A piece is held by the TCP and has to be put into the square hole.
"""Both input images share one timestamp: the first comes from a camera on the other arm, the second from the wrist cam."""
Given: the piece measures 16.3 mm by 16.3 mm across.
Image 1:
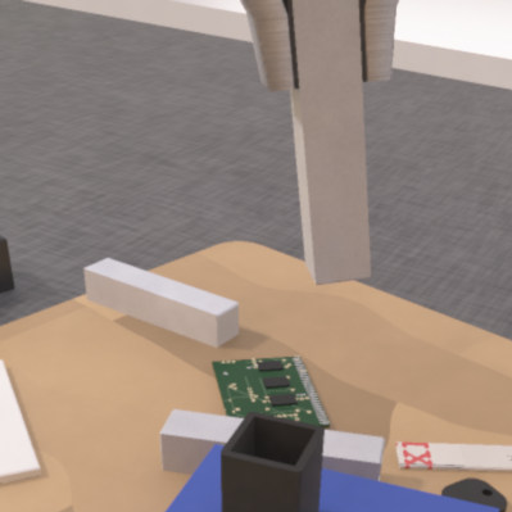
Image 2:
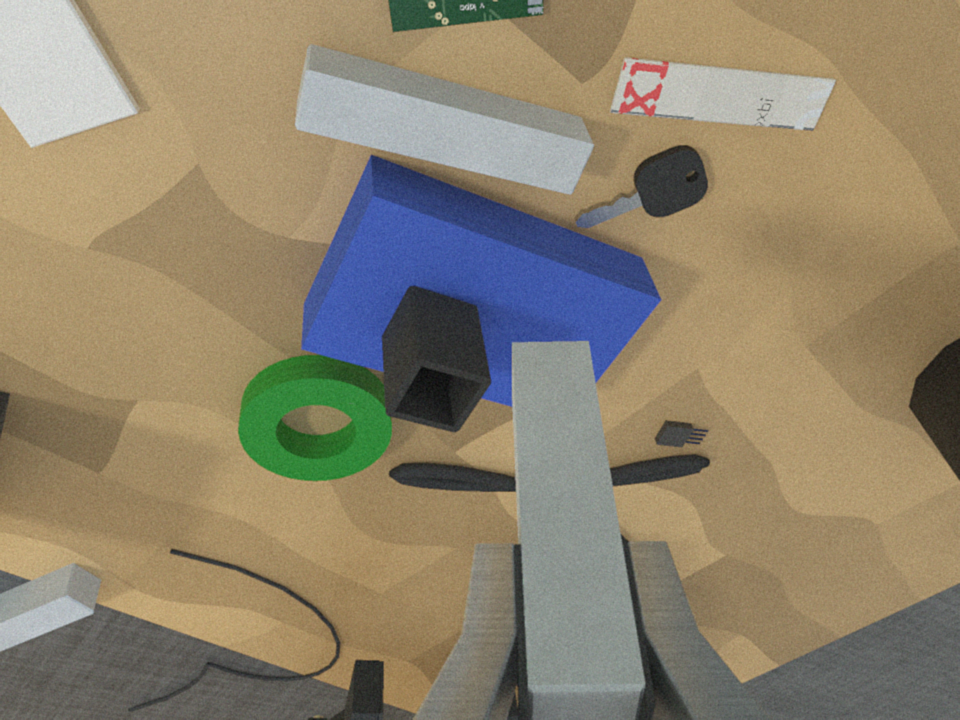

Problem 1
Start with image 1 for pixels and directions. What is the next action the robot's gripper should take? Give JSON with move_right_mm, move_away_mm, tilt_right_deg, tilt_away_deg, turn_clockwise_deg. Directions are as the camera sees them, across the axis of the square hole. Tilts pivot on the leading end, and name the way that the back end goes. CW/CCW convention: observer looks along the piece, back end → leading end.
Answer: {"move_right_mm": -15.6, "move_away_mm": -42.2, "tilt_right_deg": 8, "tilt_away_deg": -2, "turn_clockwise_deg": 28}
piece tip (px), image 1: [337, 272]
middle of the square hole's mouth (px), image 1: [274, 440]
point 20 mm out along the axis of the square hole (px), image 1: [275, 377]
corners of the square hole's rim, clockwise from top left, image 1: [254, 416], [316, 429], [295, 466], [229, 451]
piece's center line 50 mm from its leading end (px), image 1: [325, 91]
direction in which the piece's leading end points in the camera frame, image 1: [0.05, 0.83, 0.56]
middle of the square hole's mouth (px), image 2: [438, 397]
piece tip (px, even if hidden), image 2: [549, 368]
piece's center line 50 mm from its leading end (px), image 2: [567, 555]
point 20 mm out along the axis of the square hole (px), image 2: [444, 452]
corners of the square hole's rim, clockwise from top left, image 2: [421, 366], [482, 383], [453, 426], [394, 411]
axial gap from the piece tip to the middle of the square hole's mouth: 32 mm
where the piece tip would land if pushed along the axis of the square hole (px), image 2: [525, 280]
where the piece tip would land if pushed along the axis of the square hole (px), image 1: [330, 367]
